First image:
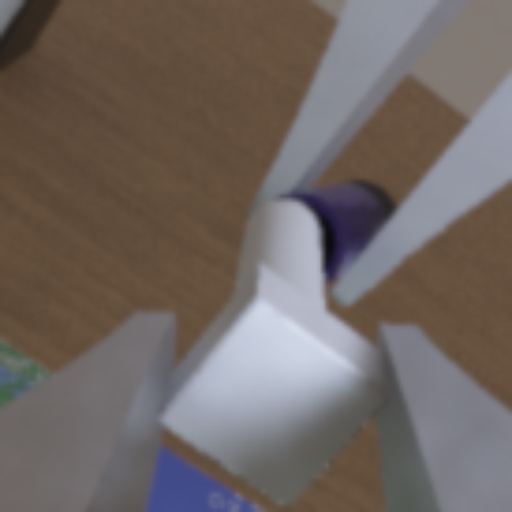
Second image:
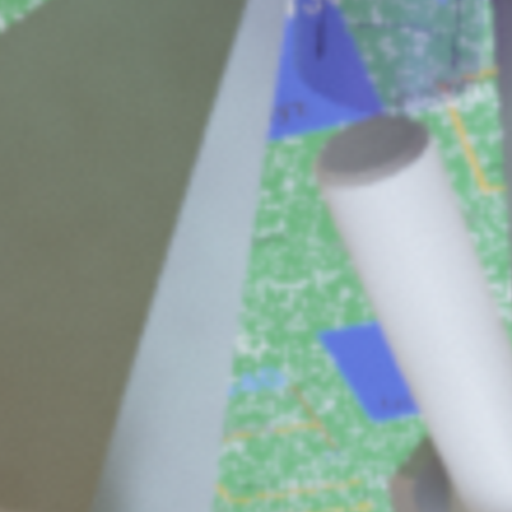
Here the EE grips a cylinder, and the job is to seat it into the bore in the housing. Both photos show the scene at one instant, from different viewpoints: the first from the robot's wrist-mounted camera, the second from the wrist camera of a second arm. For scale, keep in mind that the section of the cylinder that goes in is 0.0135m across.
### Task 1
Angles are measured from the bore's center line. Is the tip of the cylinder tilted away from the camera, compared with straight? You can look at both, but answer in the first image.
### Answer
Yes
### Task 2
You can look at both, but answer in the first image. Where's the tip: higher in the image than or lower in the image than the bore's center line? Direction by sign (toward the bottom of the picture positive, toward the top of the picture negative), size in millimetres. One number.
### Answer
-2.6
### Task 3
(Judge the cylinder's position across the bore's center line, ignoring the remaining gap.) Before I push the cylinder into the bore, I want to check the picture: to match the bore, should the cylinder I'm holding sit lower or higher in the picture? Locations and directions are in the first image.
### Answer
lower
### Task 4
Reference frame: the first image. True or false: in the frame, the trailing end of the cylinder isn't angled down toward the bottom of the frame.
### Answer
False
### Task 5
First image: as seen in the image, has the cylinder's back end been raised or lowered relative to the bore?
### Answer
it's been lowered.
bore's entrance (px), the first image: [297, 242]
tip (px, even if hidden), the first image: [282, 233]
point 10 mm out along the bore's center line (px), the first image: [279, 248]
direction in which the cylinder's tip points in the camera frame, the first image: [0.02, -0.33, 0.94]
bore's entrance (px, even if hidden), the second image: [387, 63]
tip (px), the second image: [368, 142]
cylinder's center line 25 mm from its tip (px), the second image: [438, 313]
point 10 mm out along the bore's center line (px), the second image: [384, 140]
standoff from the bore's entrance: 8.8 mm
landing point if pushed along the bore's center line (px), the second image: [370, 74]
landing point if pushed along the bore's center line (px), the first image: [297, 228]
